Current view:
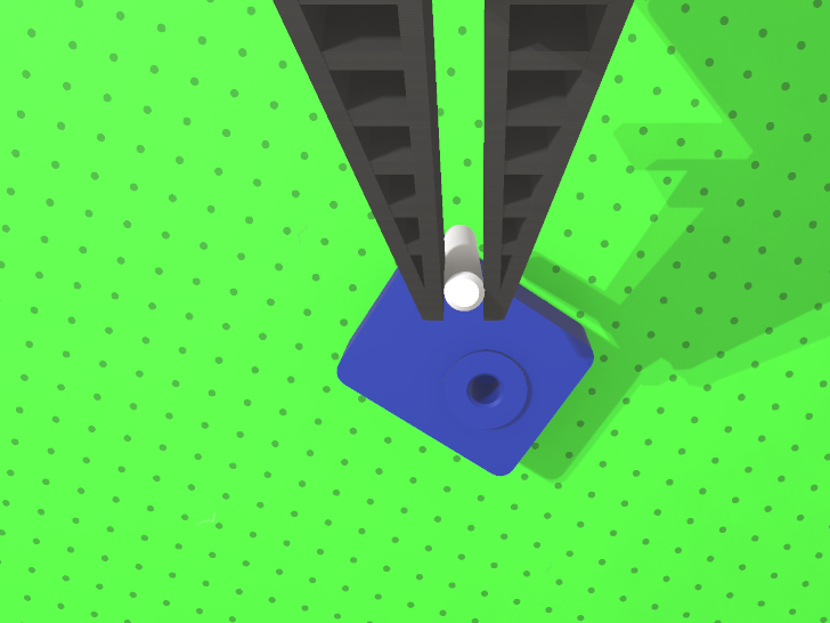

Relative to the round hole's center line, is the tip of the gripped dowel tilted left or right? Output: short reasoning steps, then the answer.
Tip at (460, 239)
50 mm back along its center line: (464, 287)
If it were straight, that would be at (454, 288)
The difference has a component of 9.6 px right
At about 4.71 px/mm, that's 9.6 / 4.71 = 2.0 mm
Its rear end leans asin(2.0 / 50) = 2° that way, so its tip points left
Answer: Left
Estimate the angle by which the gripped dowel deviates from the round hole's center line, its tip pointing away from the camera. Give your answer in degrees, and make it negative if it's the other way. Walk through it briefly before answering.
Tip at (460, 239)
50 mm back along its center line: (464, 287)
If it were straight, that would be at (454, 288)
The difference has a component of 1.1 px toward the camera
At about 4.55 px/mm, that's 1.1 / 4.55 = 0.2 mm
Its rear end leans asin(0.2 / 50) = 0° that way
Answer: 0
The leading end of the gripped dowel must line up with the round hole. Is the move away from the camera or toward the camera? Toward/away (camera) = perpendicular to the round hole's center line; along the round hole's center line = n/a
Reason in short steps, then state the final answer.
Tip at (460, 239), round hole at (485, 390)
Gap along the axis ≈ 1.4 mm
Pushed straight in, it lands at (460, 238)
Its miss has a component of 151.4 px toward the camera
Scale that way ≈ 3.47 px/mm
Offset = 151.4 / 3.47 = 43.6 mm
Answer: Away
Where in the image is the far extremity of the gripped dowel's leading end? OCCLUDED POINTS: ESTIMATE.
(459, 250)
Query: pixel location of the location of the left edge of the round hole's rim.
(469, 390)
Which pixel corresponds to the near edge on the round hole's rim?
(486, 376)
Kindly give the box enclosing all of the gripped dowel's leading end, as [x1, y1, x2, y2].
[448, 228, 471, 250]
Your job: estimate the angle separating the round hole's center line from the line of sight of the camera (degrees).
22°
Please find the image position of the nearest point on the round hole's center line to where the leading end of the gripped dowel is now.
(485, 392)
